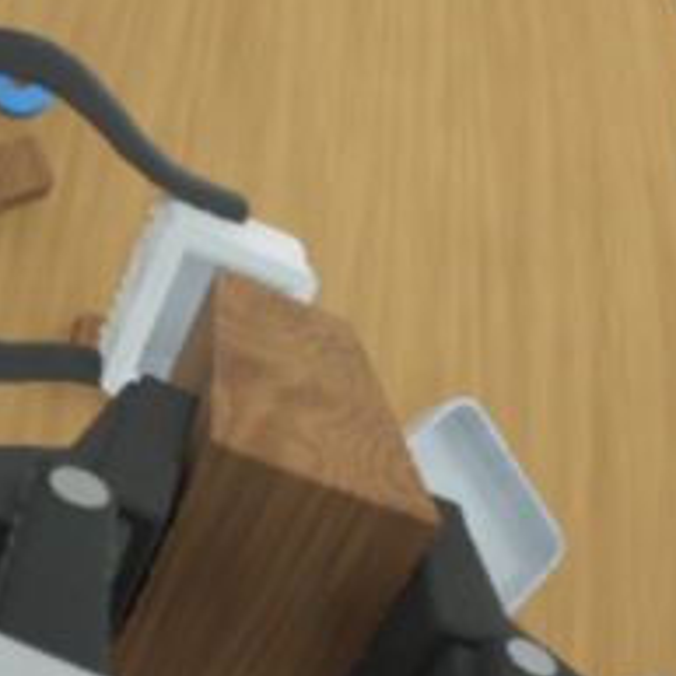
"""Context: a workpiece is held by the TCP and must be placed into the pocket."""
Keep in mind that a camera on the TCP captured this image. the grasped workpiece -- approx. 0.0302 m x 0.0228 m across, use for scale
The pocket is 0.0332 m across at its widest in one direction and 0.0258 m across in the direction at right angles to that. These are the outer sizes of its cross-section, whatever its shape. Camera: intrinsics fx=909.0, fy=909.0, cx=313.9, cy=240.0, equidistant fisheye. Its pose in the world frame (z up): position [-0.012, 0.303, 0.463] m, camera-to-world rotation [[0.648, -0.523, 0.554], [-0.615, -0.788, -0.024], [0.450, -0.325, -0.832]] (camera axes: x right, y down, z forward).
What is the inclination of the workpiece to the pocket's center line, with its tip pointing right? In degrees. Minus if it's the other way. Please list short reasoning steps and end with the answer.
Tip at (246, 377)
50 mm back along its center line: (257, 543)
If it were straight, that would be at (303, 554)
The difference has a component of 41.2 px left
At about 9.33 px/mm, that's 41.2 / 9.33 = 4.4 mm
Its back end leans asin(4.4 / 50) = 5° that way, so its tip points right
Final answer: 5
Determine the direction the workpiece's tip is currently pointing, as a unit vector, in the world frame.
[0.59, 0.20, -0.78]
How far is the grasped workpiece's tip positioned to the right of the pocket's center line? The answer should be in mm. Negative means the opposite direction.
4.8
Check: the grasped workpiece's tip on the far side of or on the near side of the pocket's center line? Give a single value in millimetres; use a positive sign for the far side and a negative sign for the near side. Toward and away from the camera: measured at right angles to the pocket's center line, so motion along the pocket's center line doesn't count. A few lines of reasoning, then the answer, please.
Tip at (246, 377), pocket at (208, 334)
Gap along the axis ≈ 71.1 mm
Pushed straight in, it lands at (209, 259)
Its miss has a component of 72.9 px to the near side
Scale that way ≈ 4.06 px/mm
Offset = 72.9 / 4.06 = 18.0 mm
Final answer: -18.0
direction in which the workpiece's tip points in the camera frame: [-0.09, -0.21, 0.97]
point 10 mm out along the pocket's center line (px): (211, 349)
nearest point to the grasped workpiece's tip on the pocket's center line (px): (243, 481)
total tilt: 6°
